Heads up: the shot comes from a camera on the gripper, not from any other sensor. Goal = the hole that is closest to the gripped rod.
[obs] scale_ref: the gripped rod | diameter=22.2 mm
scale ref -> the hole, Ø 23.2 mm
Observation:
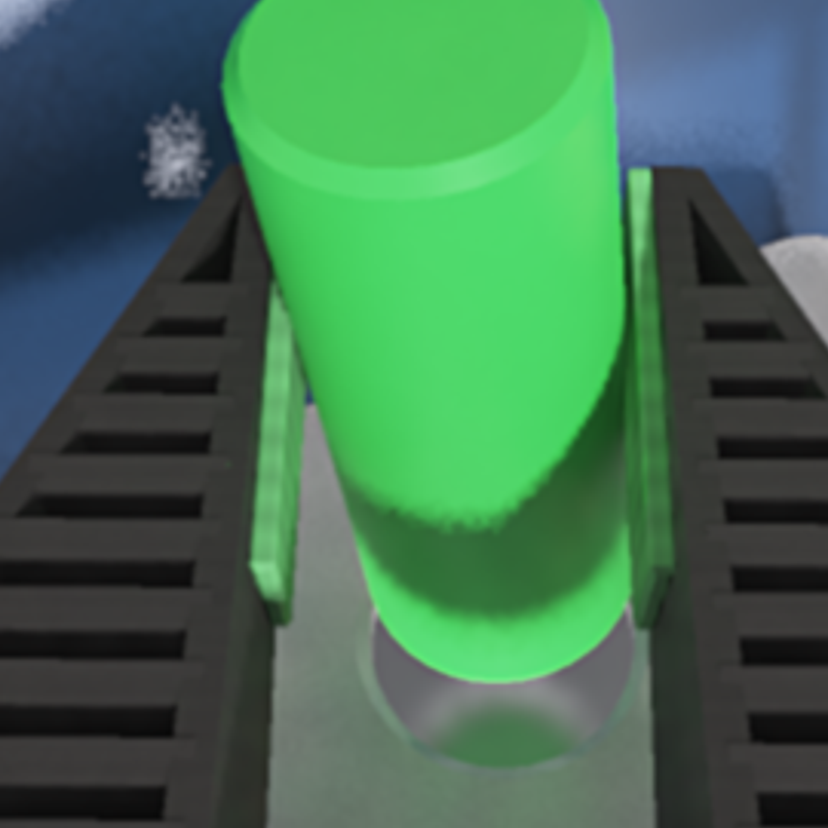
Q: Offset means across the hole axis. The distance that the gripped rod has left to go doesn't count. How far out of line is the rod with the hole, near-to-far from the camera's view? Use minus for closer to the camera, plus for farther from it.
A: +2.2 mm

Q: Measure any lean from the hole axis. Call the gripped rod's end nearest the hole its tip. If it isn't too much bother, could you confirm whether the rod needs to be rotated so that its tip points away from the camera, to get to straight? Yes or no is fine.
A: Yes

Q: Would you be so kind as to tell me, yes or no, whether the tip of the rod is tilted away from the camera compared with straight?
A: No

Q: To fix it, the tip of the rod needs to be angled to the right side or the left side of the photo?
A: It needs to be angled to the left side.

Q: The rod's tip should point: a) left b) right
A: a
